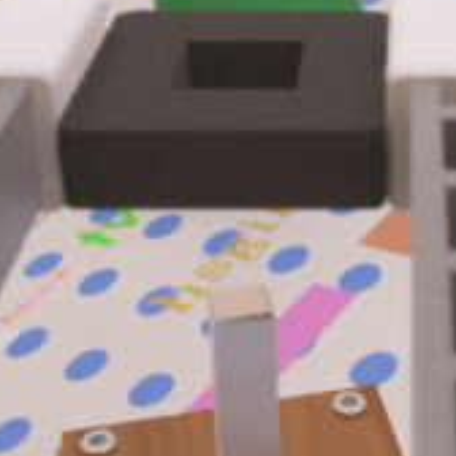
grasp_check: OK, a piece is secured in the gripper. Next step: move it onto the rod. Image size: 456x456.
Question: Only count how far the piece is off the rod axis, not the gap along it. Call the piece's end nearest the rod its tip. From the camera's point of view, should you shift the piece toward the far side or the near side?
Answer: The far side

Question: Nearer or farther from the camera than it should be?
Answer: nearer

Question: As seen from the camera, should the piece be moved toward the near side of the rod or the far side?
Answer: far

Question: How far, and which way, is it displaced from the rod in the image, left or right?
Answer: 1.1 mm right

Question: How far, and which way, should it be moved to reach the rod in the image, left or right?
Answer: 1.1 mm left

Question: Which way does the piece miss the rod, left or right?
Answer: right

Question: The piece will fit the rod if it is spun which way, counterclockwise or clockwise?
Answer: counterclockwise

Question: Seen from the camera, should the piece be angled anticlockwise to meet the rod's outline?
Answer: Yes
